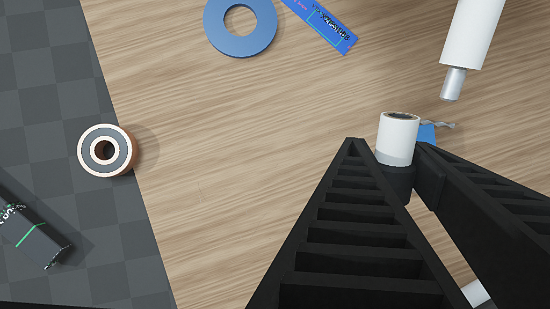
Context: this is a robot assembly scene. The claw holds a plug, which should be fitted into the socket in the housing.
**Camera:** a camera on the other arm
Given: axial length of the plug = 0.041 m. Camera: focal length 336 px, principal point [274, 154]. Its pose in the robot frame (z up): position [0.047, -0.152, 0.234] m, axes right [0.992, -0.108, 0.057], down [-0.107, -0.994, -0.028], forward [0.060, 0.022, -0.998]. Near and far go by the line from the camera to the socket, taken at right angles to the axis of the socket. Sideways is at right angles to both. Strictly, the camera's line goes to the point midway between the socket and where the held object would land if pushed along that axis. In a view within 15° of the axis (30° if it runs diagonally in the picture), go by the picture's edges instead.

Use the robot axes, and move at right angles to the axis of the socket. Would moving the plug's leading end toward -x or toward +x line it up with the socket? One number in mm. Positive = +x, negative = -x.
-26.0

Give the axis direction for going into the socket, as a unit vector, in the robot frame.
[-0.13, -0.92, -0.37]

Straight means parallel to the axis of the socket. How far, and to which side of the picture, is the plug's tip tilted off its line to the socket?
5.6° to the left

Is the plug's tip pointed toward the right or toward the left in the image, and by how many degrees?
Toward the left, 5.6°

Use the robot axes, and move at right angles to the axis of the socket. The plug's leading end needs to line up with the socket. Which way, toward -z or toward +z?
+z

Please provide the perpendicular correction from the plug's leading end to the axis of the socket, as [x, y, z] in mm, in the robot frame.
[-26.0, -5.1, 21.7]

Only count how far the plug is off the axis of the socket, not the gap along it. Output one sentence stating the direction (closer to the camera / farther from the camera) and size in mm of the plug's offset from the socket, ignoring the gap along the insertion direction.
The plug is 32.3 mm farther from the camera.

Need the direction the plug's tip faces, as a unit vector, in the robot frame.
[-0.23, -0.90, -0.37]

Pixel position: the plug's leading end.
[447, 100]

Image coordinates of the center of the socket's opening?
[400, 116]

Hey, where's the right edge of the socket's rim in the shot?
[412, 117]

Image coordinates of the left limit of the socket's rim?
[388, 114]

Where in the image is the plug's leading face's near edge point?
[447, 101]

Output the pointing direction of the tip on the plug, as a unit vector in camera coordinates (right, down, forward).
[-0.16, 0.93, 0.34]

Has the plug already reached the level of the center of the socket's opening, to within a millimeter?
Yes

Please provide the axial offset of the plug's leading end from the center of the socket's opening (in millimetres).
0.4 mm

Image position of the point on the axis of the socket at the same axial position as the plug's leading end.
[400, 114]

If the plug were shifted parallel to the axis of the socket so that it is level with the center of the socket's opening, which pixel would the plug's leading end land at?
[447, 101]

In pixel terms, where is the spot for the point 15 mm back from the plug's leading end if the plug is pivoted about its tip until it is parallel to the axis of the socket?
[458, 52]
